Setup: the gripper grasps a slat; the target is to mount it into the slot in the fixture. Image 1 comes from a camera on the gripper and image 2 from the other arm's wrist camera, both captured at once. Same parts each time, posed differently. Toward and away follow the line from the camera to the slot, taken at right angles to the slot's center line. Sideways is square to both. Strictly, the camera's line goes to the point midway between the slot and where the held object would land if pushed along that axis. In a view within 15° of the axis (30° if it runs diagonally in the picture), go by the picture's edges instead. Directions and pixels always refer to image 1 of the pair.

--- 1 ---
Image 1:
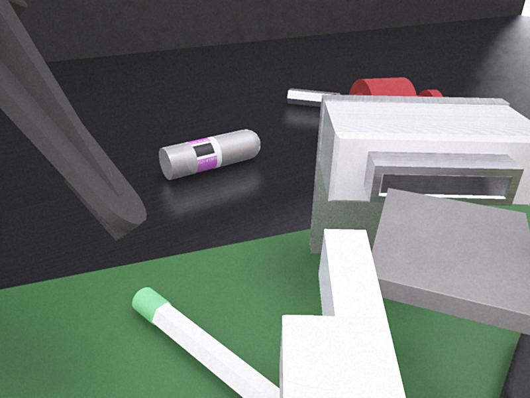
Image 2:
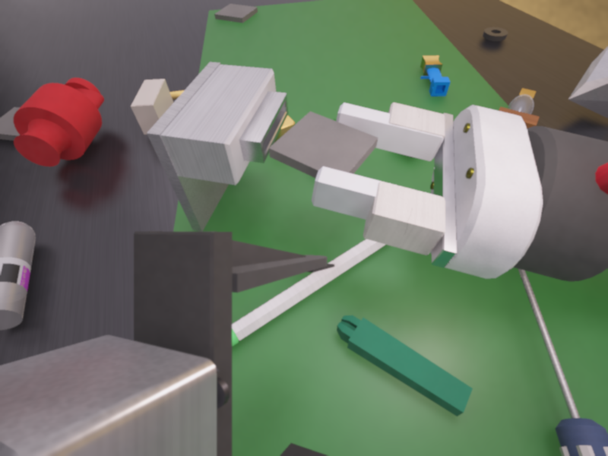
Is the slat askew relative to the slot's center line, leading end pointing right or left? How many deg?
right, 16.4°
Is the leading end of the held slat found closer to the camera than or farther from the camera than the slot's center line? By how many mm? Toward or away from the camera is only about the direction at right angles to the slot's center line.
farther, 2.4 mm

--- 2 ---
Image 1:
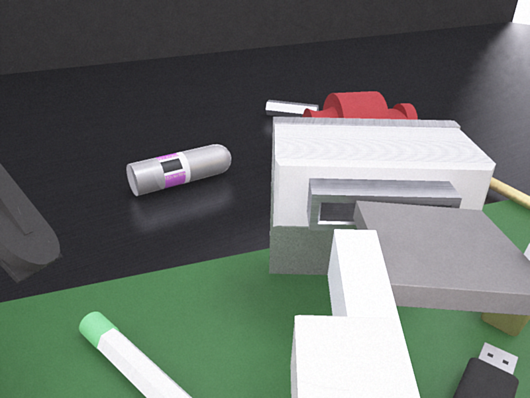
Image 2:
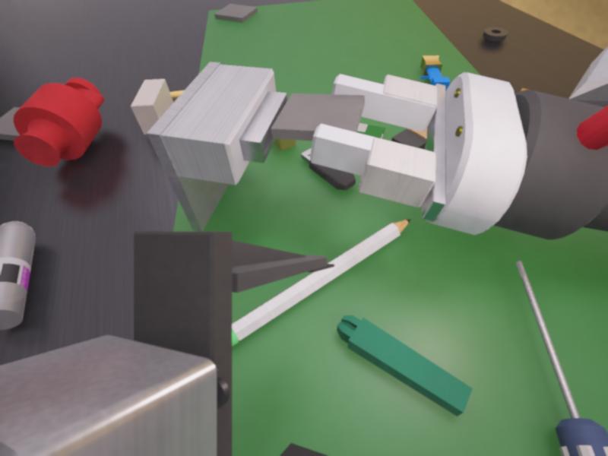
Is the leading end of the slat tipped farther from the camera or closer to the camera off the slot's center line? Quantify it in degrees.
farther, 3.7°
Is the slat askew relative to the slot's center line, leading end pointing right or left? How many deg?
left, 2.2°

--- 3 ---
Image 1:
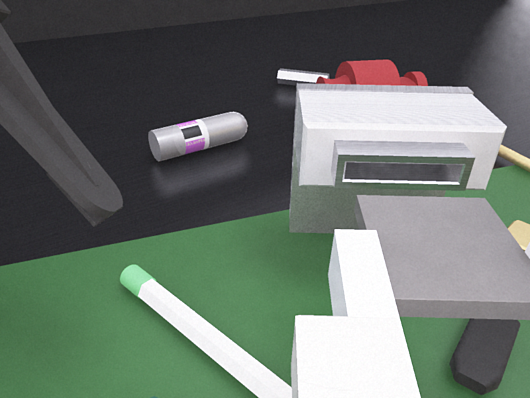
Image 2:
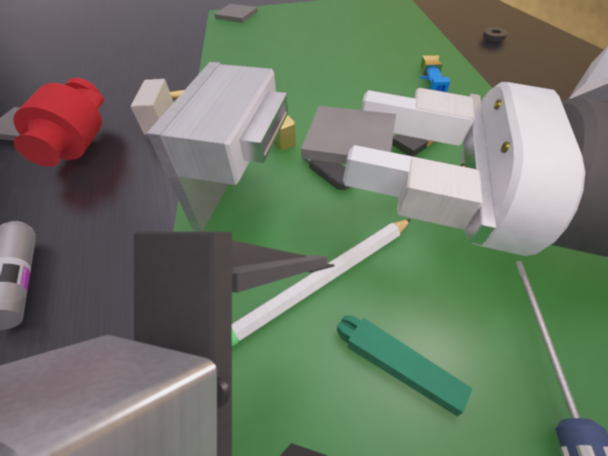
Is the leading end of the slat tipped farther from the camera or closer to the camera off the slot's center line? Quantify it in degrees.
0.0°
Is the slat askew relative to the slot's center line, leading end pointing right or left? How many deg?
0.0°
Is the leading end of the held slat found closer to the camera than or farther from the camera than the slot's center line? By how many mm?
0.0 mm

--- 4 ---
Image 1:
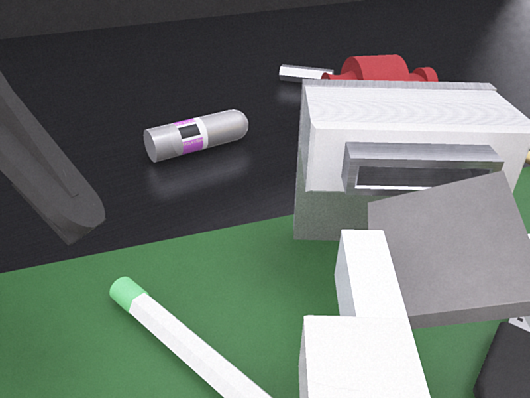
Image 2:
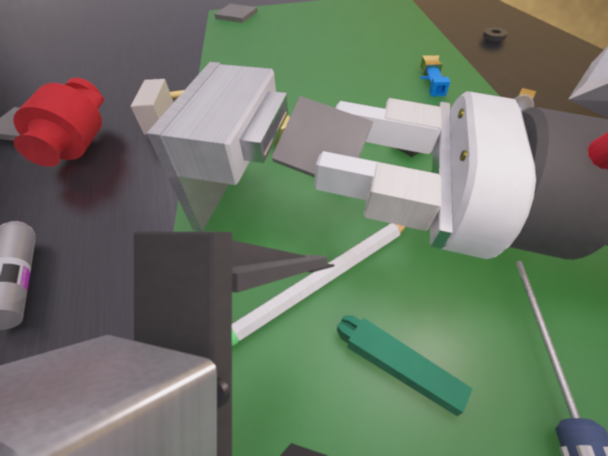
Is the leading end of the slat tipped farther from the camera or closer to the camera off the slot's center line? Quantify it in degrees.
closer, 3.4°
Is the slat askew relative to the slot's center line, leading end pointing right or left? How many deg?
right, 11.8°
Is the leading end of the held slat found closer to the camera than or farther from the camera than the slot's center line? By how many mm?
farther, 3.4 mm

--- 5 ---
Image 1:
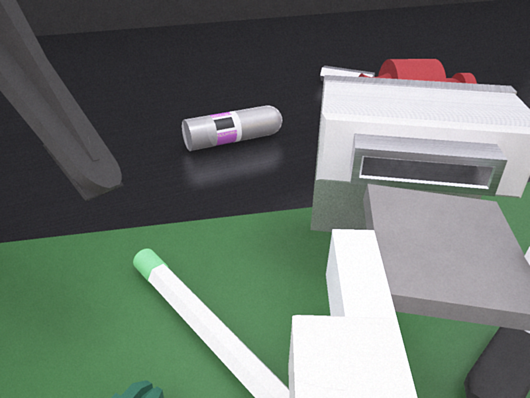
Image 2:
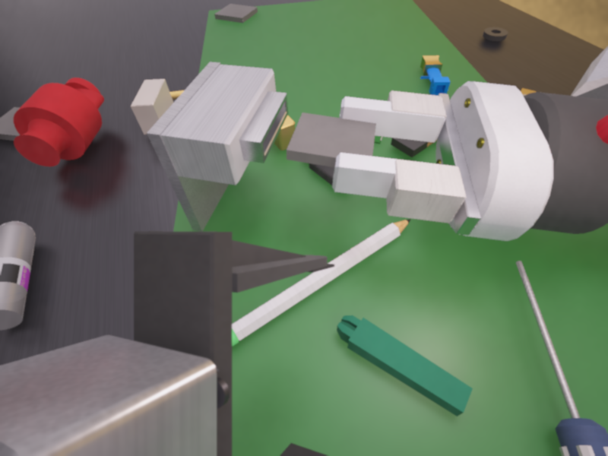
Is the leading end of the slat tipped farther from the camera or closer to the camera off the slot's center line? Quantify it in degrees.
closer, 4.8°
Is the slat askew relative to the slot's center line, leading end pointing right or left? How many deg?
left, 0.5°
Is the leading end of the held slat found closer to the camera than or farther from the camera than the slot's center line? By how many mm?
farther, 3.7 mm
